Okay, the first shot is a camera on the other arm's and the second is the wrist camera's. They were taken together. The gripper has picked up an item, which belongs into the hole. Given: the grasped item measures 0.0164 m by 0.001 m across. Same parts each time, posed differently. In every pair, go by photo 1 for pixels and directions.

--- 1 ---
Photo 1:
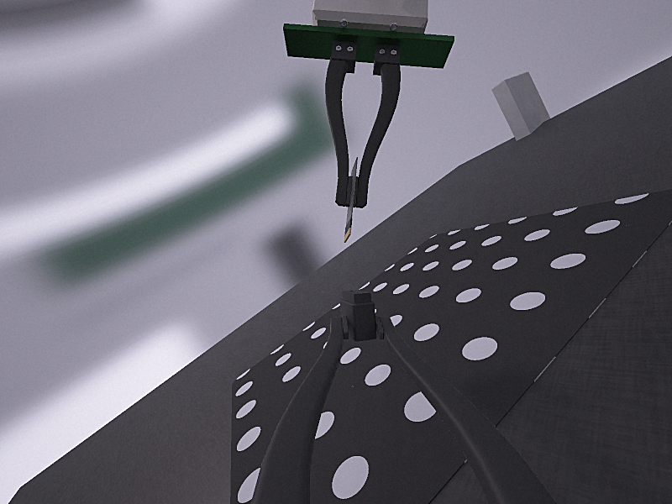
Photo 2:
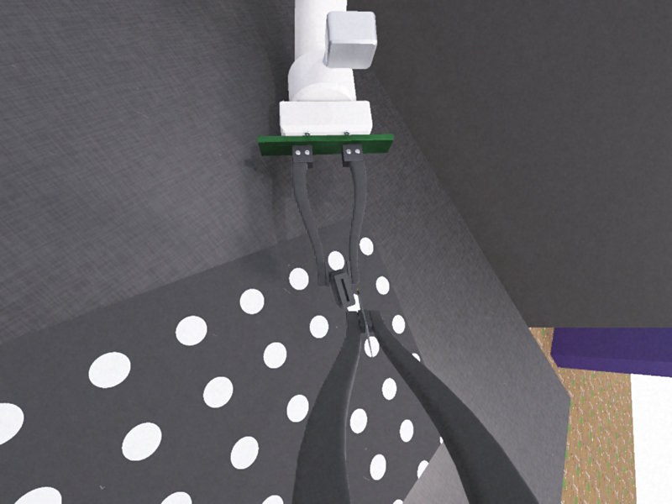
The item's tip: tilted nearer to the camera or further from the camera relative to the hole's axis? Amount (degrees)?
13° nearer

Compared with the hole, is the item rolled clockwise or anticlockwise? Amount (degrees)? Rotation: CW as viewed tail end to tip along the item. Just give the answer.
5° clockwise

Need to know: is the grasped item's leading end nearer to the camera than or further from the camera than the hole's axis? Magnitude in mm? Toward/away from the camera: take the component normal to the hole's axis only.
3.2 mm further

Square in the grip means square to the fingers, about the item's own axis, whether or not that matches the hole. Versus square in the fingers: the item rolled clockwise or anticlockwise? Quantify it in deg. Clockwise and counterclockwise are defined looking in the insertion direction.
8° anticlockwise

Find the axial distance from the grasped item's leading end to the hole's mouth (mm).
30.7

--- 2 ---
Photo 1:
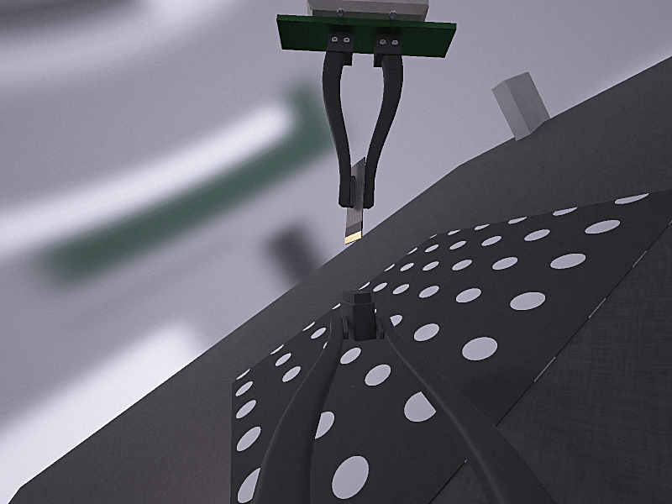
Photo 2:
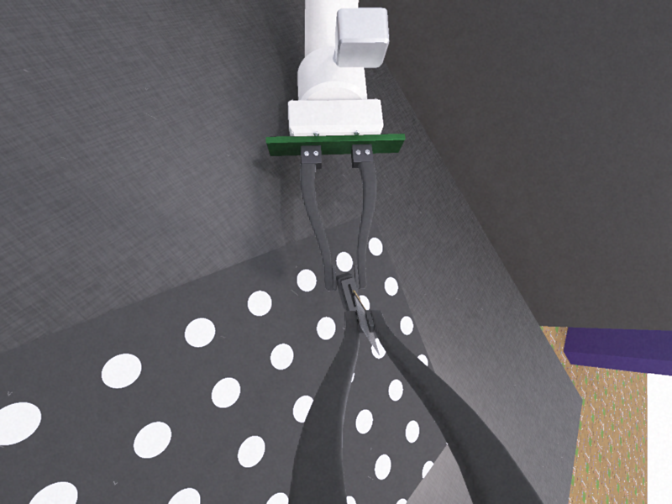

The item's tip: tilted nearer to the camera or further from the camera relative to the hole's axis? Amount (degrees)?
11° nearer

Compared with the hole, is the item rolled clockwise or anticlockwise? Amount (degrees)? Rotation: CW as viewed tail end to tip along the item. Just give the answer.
16° anticlockwise

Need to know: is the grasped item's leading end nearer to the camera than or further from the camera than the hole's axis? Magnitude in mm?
1.6 mm nearer

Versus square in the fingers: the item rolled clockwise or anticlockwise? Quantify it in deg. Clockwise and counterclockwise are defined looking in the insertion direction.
30° anticlockwise

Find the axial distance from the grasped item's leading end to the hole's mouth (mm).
28.5

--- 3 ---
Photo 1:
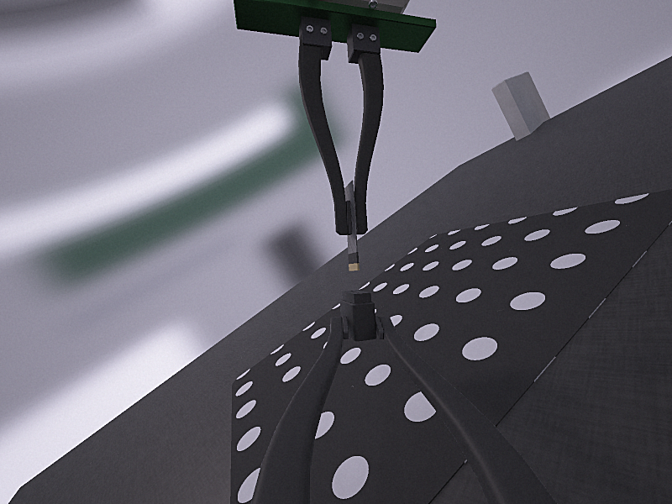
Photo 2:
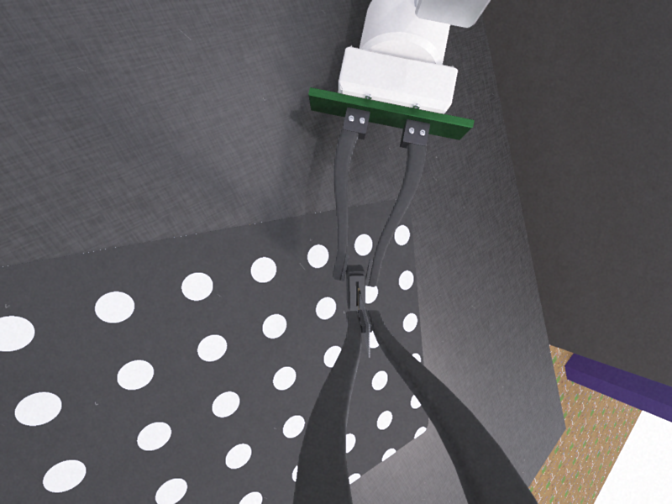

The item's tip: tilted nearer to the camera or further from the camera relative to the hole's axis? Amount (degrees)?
0°

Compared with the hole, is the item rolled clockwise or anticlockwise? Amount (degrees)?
0°

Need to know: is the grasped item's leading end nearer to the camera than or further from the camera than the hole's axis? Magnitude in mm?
0.0 mm

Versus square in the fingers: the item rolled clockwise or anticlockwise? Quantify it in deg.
0°

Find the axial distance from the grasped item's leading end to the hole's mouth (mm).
12.0

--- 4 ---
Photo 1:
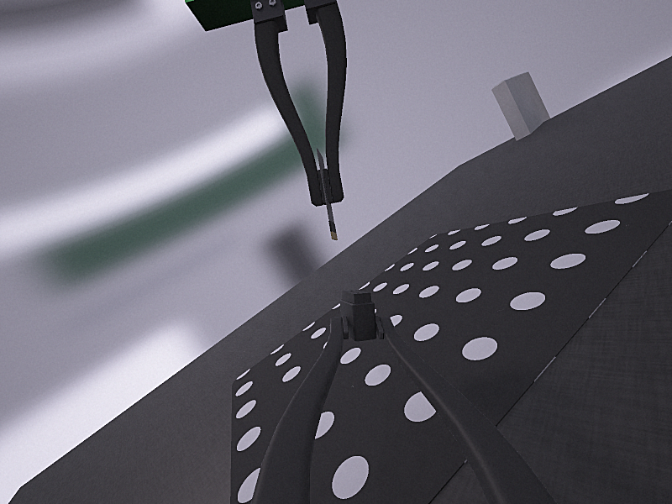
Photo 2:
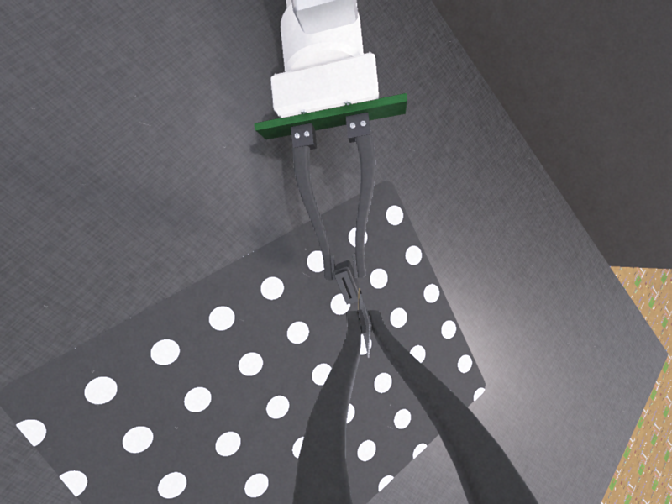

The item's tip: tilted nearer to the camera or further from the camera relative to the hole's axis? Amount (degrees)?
2° further

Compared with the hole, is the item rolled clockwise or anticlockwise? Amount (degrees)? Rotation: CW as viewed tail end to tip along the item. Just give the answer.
22° clockwise

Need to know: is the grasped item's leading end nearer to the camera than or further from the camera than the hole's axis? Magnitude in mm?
3.1 mm nearer

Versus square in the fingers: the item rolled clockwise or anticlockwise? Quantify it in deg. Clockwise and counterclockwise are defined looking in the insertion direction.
3° clockwise

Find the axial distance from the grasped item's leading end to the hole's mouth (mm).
30.0
